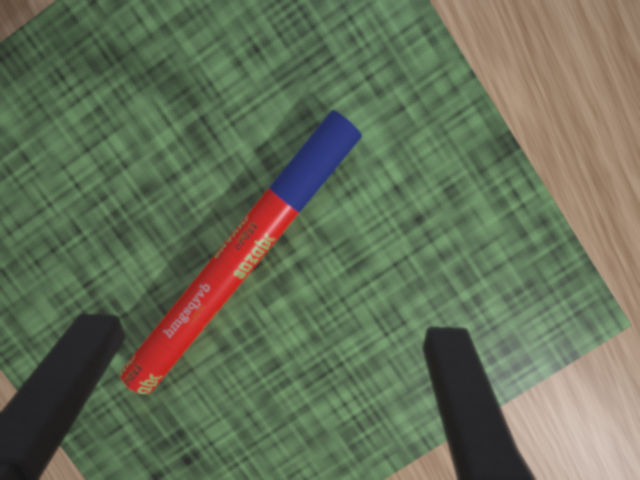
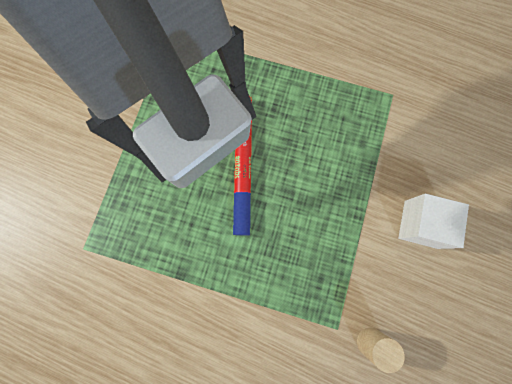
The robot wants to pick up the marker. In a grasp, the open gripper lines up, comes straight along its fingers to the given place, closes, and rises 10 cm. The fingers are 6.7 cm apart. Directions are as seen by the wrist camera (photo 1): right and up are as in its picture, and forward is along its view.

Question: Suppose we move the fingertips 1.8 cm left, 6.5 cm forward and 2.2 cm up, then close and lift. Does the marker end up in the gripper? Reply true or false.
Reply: false

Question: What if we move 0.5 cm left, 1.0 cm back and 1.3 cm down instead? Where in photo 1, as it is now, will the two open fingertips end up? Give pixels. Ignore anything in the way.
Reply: (73, 402) and (413, 415)

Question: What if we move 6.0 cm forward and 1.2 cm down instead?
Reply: (202, 324) and (382, 331)

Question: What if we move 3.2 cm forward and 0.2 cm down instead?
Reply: (174, 310) and (396, 318)

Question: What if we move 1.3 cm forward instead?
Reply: (148, 315) and (410, 325)

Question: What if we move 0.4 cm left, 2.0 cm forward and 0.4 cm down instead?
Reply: (144, 324) and (390, 333)

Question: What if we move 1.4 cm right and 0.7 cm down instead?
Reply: (184, 356) and (485, 367)

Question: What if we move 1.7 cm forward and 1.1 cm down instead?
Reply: (154, 355) and (407, 364)
